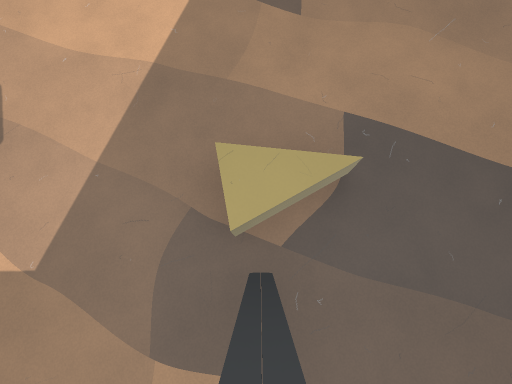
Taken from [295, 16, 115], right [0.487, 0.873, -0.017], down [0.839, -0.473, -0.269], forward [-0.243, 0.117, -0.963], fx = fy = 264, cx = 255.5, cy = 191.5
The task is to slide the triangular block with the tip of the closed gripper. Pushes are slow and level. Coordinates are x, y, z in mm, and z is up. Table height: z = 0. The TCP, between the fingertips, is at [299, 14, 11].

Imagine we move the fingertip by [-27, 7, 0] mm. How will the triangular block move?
It slides, and turns clockwise by about 20° (seen from above).

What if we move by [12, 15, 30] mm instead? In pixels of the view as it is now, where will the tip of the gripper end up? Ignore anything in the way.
[333, 298]
